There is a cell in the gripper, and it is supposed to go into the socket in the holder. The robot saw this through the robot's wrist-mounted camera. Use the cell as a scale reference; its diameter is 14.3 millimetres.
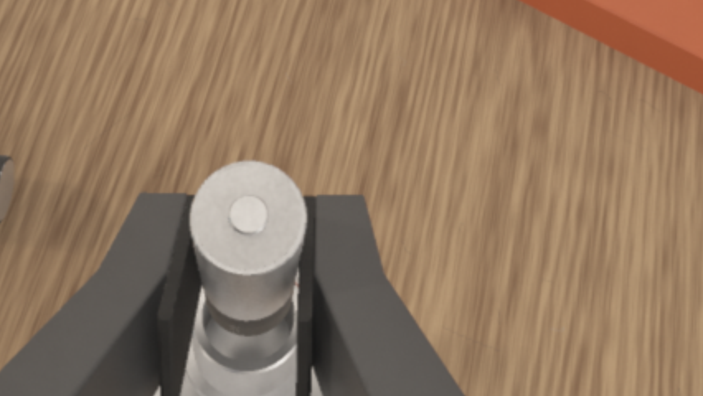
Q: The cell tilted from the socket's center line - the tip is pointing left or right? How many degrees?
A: right, 1°
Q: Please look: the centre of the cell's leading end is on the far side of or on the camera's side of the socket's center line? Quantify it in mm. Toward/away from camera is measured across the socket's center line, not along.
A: far side, 1.8 mm
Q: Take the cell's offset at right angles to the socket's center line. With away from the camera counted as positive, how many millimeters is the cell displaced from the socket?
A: 1.8 mm
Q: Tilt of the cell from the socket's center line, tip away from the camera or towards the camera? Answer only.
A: away
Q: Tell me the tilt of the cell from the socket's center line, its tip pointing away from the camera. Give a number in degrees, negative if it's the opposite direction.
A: 7
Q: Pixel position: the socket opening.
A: [248, 313]
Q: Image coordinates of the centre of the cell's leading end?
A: [249, 291]
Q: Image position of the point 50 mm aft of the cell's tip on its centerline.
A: [248, 216]
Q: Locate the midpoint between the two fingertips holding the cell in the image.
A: [252, 239]
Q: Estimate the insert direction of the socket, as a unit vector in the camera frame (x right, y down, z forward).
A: [-0.09, 0.53, 0.84]
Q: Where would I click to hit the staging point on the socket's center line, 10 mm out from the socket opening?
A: [249, 296]
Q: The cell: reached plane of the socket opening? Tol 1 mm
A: no
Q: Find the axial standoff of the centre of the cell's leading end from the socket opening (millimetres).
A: 6.9 mm
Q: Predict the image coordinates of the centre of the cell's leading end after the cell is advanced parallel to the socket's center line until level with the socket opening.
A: [248, 303]
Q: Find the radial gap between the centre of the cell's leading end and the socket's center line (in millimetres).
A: 1.8 mm
